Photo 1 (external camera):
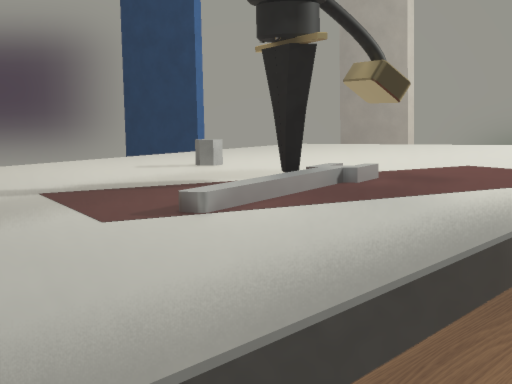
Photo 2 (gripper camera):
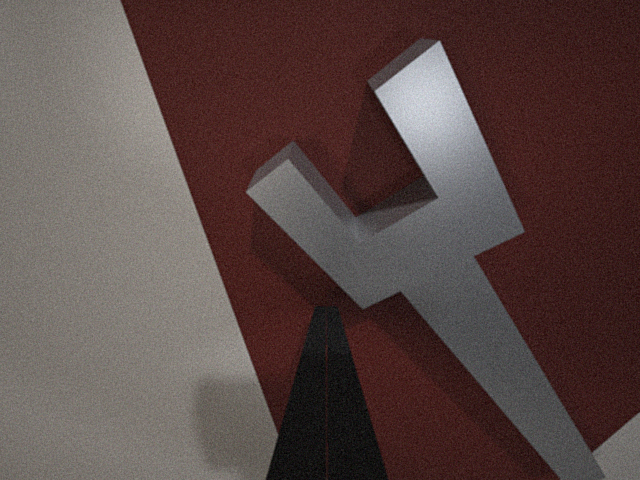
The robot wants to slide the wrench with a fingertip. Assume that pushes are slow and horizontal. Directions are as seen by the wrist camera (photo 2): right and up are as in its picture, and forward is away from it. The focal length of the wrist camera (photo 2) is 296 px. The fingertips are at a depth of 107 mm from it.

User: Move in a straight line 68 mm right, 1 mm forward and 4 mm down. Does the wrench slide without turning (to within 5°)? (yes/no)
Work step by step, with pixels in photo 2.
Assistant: The push goes from (326, 316) to (512, 325).
In photo 2, it goes mostly right.
The center of mass is at (504, 364).
The push's line passes above the center of mass.
Pushing right, above the center of mass, turns it clockwise.
Answer: no
